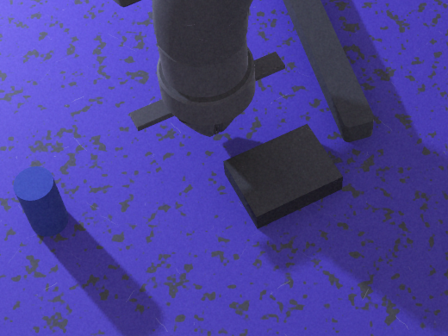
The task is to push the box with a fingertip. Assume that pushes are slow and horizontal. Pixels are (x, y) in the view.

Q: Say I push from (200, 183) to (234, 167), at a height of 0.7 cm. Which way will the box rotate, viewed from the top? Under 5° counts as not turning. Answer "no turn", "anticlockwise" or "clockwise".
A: clockwise

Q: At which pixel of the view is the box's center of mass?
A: (282, 175)
